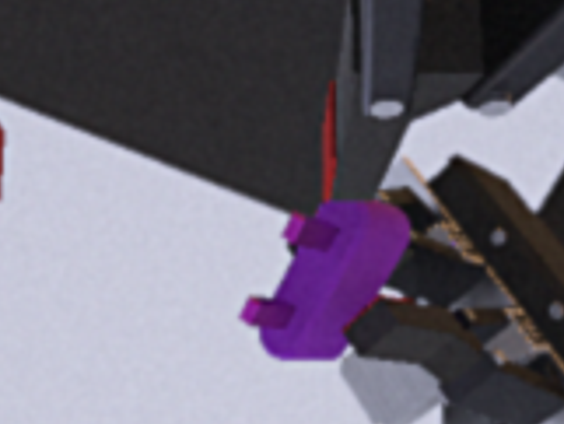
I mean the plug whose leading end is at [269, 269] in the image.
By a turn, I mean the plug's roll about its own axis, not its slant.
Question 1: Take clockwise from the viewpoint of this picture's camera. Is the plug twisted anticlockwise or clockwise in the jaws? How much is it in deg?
Anticlockwise, 19 degrees
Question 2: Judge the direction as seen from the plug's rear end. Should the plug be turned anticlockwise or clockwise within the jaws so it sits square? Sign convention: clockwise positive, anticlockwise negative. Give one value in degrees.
-19
